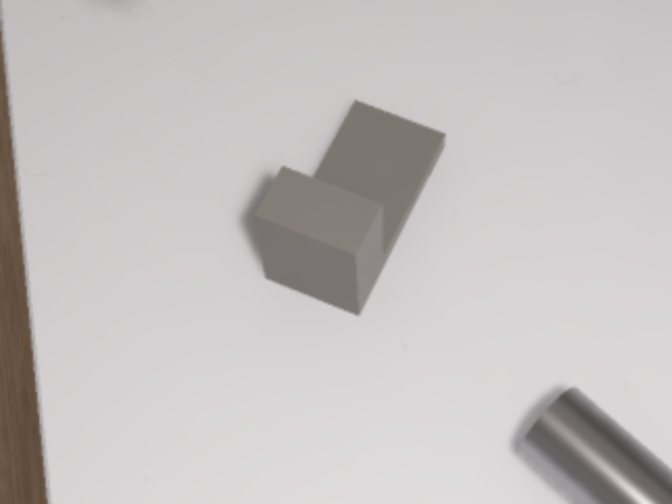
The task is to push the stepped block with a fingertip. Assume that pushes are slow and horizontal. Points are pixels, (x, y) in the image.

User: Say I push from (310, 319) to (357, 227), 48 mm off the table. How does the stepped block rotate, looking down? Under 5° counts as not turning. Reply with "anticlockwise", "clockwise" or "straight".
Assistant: anticlockwise
